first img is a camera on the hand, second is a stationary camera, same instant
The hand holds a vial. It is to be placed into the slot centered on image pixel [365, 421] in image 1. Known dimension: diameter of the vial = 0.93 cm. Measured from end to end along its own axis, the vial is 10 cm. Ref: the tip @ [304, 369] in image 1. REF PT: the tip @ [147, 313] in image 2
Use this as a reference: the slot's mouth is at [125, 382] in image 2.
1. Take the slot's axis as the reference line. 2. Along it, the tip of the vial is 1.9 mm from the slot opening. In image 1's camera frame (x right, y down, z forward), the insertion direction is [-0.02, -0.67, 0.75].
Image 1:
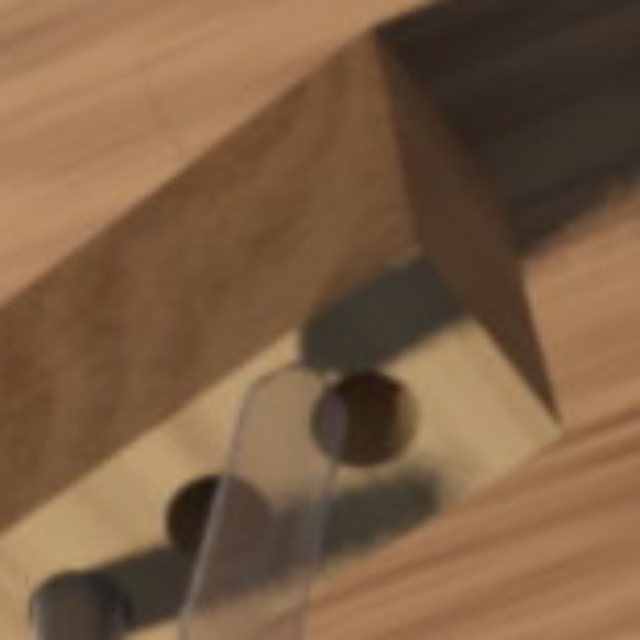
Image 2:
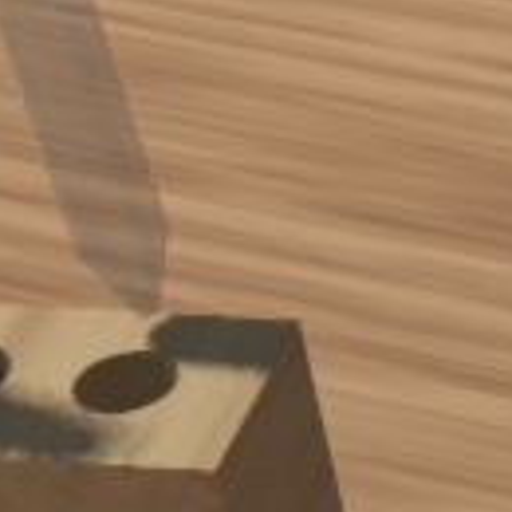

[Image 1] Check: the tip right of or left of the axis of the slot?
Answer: left
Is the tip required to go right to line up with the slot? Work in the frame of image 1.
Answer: yes
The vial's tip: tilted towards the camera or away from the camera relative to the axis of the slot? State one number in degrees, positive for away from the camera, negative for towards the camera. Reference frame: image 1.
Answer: 2
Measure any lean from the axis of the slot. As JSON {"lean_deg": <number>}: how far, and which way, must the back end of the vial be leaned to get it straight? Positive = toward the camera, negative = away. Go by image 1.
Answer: {"lean_deg": -2}
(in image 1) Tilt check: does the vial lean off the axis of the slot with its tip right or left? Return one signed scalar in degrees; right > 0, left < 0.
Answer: 10
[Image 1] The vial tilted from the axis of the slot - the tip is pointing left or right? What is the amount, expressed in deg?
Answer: 10° right
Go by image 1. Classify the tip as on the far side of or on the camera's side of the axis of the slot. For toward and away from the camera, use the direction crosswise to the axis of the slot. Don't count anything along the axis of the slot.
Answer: camera's side
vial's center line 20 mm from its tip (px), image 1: [276, 486]
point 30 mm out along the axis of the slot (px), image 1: [392, 609]
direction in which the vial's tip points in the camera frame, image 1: [0.16, -0.65, 0.74]
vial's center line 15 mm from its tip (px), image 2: [100, 176]
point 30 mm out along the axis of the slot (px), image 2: [52, 117]
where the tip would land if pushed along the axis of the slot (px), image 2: [151, 329]
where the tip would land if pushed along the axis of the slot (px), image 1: [303, 358]
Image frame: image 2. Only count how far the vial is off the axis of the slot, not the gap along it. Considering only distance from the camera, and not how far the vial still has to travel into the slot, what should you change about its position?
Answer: Move it closer to the camera
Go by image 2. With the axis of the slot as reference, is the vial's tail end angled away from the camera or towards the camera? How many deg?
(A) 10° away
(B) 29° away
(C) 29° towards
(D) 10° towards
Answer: A
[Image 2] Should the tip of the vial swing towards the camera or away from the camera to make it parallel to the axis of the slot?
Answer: away
